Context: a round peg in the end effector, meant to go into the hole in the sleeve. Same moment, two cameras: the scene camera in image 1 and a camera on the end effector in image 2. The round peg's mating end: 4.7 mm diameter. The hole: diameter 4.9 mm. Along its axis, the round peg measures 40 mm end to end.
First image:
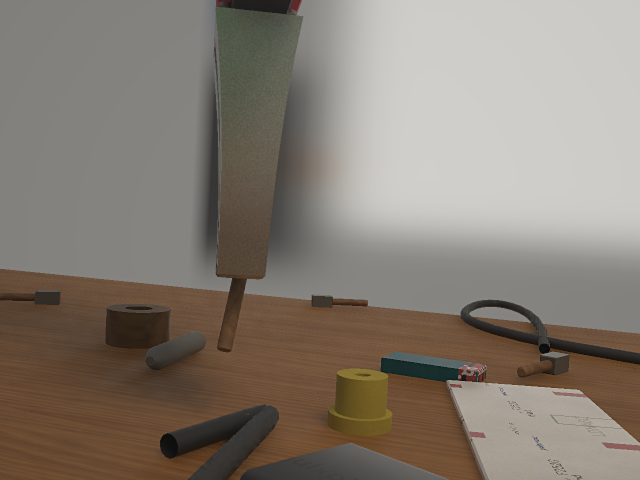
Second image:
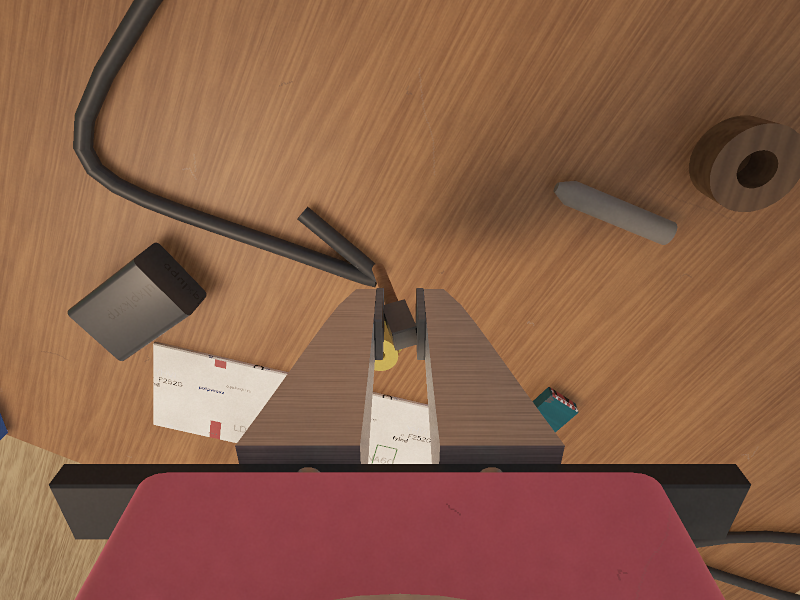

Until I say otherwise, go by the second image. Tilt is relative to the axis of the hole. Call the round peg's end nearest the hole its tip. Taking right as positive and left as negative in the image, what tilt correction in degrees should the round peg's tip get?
20°

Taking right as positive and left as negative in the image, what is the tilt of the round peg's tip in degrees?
-20°

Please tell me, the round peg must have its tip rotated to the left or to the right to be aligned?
To the right.

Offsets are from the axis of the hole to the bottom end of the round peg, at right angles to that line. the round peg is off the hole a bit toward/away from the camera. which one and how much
toward, 43 mm

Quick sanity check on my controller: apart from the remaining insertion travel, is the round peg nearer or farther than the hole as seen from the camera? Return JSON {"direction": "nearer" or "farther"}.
{"direction": "nearer"}

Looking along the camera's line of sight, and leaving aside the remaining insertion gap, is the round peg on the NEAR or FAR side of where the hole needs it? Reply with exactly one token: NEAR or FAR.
NEAR

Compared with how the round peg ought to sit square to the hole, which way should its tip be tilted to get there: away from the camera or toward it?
Away from the camera

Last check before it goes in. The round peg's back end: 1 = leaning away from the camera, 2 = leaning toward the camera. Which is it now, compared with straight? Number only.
1

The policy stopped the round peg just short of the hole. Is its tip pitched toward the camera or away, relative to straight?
Its tip is pitched toward the camera.
